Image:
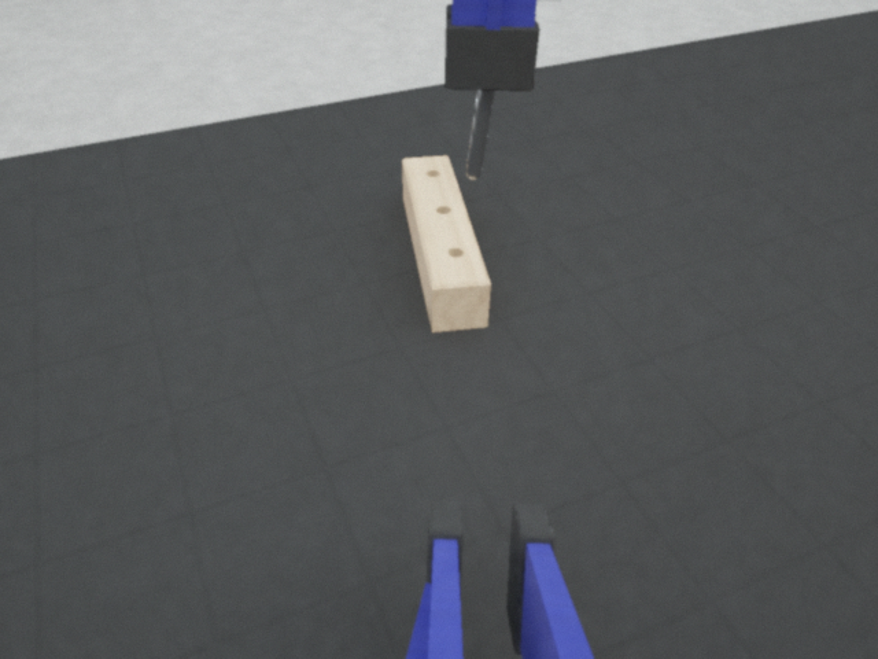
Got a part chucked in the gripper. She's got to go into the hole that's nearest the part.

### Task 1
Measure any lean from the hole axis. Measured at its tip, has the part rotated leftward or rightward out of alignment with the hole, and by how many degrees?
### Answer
Leftward, 5°
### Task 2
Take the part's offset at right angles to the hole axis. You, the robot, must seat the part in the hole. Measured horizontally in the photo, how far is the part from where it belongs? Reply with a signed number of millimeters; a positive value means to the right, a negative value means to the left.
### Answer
+4 mm
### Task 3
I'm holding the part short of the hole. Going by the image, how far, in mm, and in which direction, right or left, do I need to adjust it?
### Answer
4 mm, left
